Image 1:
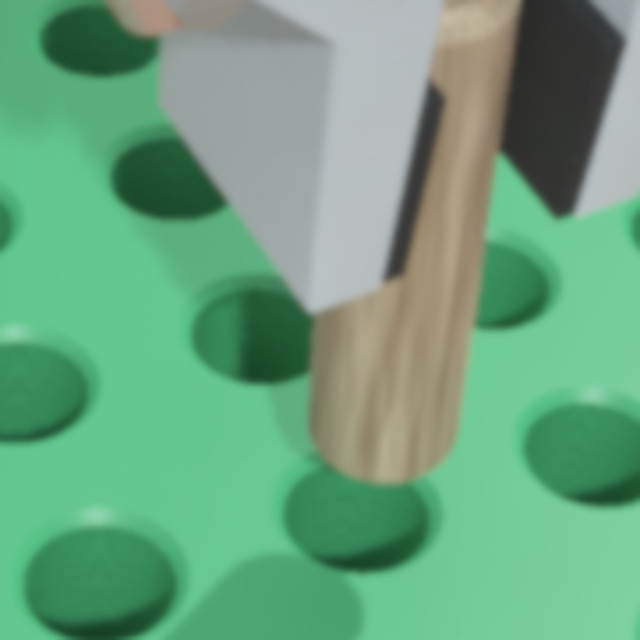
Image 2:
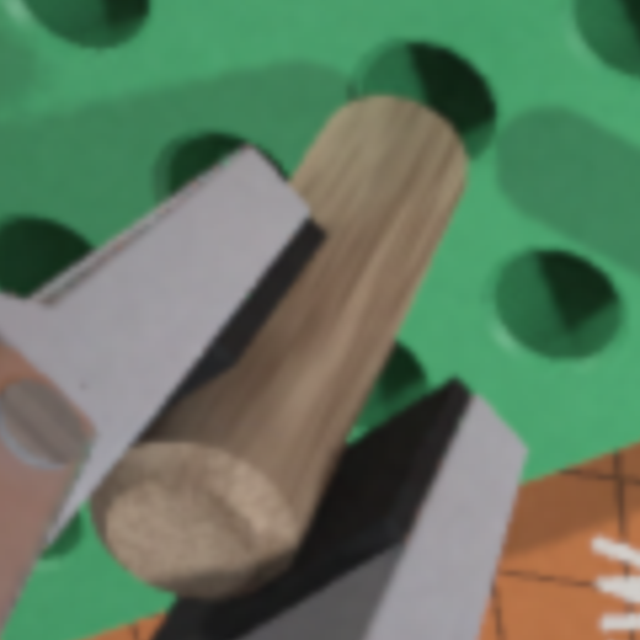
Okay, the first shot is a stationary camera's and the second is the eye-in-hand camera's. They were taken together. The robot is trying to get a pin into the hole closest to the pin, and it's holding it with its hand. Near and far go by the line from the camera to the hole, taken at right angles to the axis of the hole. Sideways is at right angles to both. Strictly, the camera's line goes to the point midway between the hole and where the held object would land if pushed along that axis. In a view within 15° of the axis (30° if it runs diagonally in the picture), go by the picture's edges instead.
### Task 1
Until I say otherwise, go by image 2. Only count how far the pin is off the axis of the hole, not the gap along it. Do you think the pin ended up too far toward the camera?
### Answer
Yes
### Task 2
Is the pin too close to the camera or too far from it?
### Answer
Too close
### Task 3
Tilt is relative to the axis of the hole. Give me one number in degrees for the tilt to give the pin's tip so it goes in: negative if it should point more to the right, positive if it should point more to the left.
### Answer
-5°
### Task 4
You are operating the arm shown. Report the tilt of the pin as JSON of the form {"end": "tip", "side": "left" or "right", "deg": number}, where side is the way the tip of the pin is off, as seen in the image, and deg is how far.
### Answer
{"end": "tip", "side": "left", "deg": 5}
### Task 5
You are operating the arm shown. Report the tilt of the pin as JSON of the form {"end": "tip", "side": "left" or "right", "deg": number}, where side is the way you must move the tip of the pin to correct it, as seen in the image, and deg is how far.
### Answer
{"end": "tip", "side": "right", "deg": 5}
